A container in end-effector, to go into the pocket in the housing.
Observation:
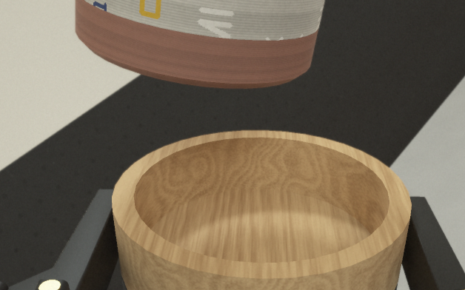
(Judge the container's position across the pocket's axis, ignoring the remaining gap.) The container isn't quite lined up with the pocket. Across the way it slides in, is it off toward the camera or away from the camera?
away
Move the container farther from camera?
No
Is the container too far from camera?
Yes
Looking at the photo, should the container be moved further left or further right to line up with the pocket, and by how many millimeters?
Further right, 18.0 mm
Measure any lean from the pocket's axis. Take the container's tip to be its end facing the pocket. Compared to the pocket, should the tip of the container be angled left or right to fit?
Right.
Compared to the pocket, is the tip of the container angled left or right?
Left.
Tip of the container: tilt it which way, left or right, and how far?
8° to the right
